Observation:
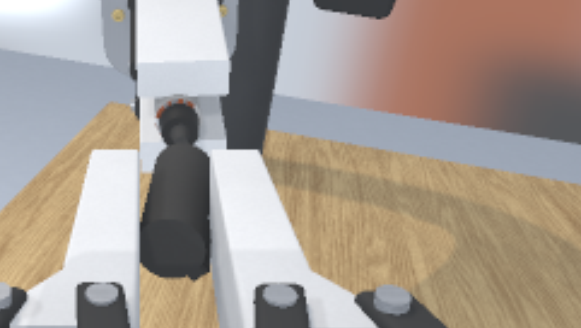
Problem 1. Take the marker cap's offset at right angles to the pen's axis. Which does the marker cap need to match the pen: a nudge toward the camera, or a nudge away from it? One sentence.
It needs a nudge toward the camera.
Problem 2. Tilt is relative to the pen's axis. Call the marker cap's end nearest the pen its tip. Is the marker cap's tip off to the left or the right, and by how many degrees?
The right, 7.1°
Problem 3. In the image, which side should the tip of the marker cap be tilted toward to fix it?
Left
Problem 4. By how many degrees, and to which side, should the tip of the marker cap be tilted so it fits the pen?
7.1° to the left
